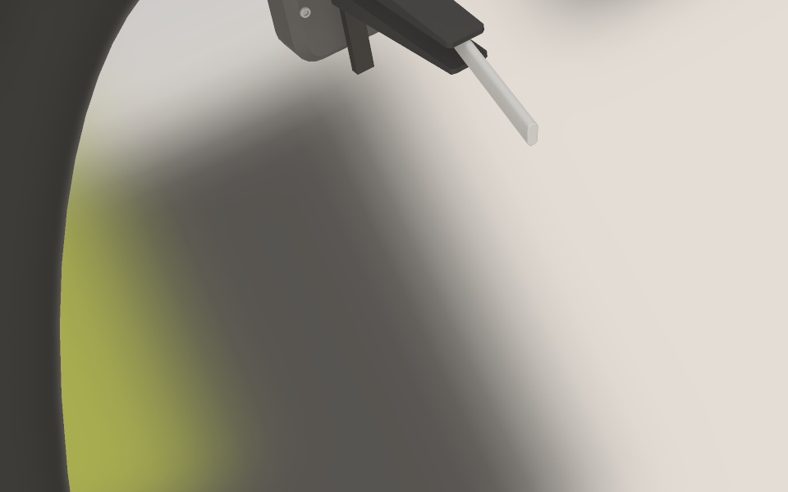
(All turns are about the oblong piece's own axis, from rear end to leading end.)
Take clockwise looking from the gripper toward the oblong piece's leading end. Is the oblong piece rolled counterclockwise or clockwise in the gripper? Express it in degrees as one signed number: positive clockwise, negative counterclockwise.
-6
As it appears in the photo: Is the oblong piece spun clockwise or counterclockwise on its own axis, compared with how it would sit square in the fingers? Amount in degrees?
Clockwise, 6 degrees
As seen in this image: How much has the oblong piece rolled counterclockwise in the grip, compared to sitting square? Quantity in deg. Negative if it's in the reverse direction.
-6
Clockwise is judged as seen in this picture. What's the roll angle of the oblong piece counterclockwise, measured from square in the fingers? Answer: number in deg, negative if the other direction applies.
-6
